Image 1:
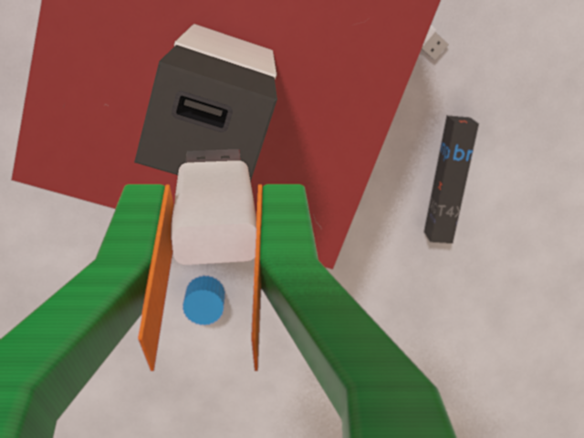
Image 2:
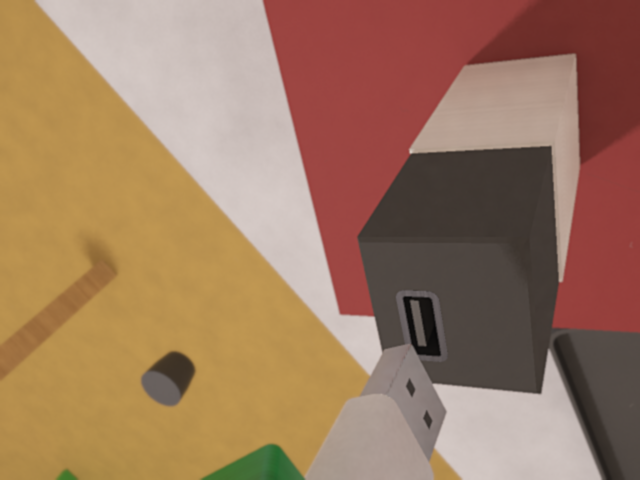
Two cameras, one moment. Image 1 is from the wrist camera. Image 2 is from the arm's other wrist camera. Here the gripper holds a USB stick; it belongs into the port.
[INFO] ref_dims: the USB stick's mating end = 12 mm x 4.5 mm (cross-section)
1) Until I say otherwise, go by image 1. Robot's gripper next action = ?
Tilt the USB stick's back end 4° left, pivoting on its leading end. Twist it 19° clockwise, as seen from its back end. Move the USB stick 4 mm left and 7 mm up in the image. Then guide it straight in.

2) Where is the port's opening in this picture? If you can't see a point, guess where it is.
(202, 111)

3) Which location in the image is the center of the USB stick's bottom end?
(213, 159)

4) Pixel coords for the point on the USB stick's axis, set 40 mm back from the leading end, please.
(215, 234)

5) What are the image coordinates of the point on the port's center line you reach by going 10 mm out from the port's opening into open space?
(198, 121)

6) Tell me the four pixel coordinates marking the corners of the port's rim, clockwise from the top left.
(180, 94), (228, 109), (223, 128), (175, 113)

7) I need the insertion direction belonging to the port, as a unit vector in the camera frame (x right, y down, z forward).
[-0.05, -0.39, 0.92]

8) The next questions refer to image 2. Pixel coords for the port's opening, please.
(422, 326)

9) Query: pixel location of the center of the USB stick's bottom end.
(415, 380)

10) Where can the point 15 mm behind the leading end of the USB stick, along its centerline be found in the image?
(383, 455)

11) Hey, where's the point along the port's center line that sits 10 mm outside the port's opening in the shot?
(406, 365)

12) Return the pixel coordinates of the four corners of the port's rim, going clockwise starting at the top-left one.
(402, 295), (432, 296), (441, 356), (413, 354)

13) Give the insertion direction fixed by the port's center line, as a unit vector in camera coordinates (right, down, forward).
[0.37, -0.51, 0.78]

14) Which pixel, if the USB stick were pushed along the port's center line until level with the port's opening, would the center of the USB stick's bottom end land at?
(446, 300)

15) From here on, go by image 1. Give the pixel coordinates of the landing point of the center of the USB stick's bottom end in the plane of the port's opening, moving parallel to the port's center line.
(218, 136)
